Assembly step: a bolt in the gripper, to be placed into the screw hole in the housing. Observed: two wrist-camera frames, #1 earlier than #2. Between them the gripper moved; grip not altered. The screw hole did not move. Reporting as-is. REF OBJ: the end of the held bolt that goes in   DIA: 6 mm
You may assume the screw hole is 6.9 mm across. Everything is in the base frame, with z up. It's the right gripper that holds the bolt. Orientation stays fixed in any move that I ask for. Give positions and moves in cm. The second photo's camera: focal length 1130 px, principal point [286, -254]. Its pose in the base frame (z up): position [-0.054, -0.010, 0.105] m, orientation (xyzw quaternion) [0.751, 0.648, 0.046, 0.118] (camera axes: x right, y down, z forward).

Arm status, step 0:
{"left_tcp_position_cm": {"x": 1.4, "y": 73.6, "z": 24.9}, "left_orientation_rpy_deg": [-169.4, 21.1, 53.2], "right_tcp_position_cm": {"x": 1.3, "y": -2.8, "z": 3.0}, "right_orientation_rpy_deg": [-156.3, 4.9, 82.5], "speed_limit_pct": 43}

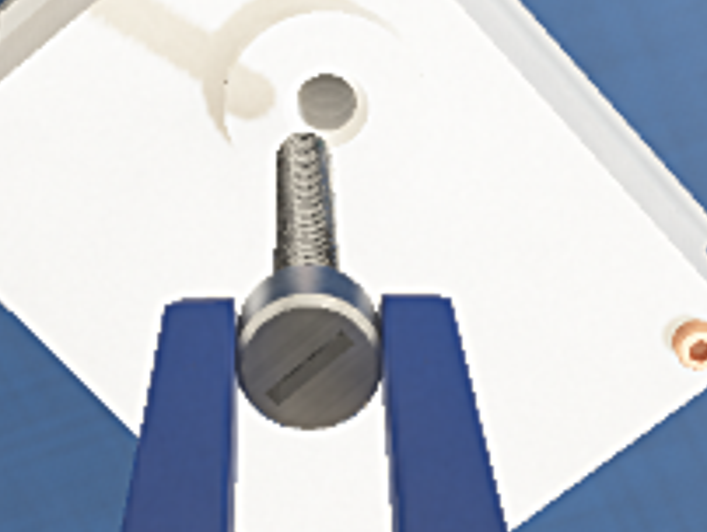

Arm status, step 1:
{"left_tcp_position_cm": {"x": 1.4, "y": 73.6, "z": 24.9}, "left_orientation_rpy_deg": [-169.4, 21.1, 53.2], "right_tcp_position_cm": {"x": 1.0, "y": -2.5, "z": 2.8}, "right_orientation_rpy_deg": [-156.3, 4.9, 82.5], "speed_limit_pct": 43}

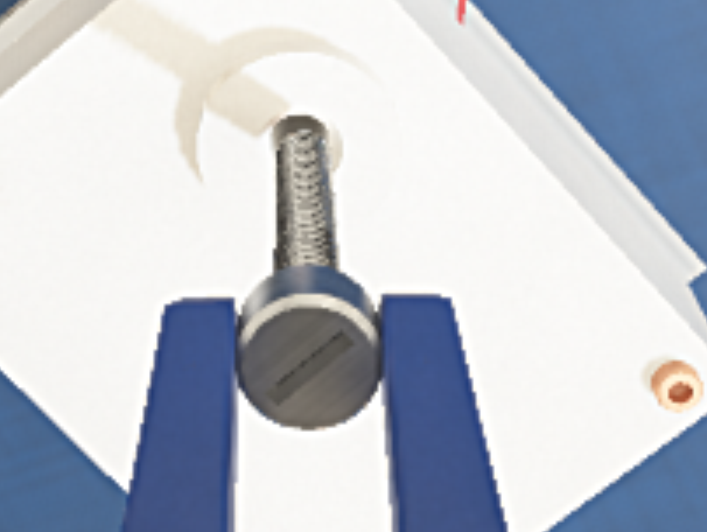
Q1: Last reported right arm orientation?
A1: [-156.3, 4.9, 82.5]
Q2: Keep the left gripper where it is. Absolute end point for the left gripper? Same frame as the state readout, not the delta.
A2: {"x": 1.4, "y": 73.6, "z": 24.9}
